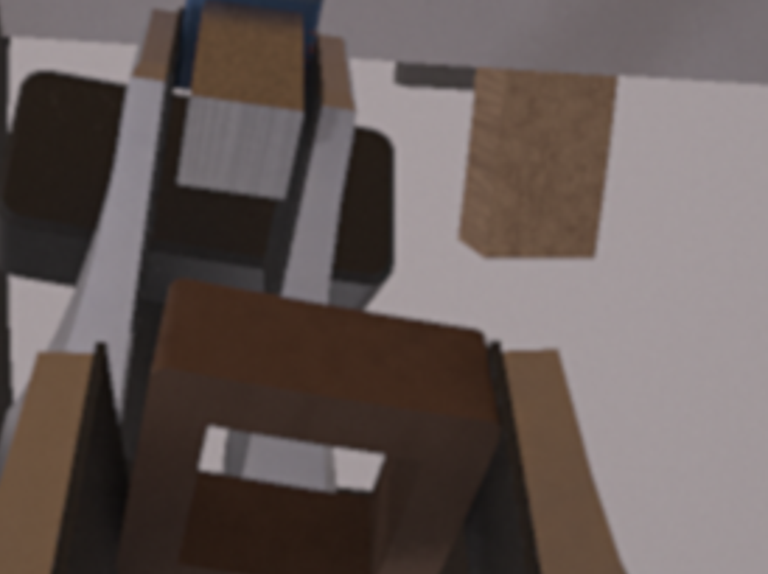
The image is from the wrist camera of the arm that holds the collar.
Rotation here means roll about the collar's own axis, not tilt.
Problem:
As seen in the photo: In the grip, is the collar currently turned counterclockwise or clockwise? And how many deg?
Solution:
clockwise, 12°
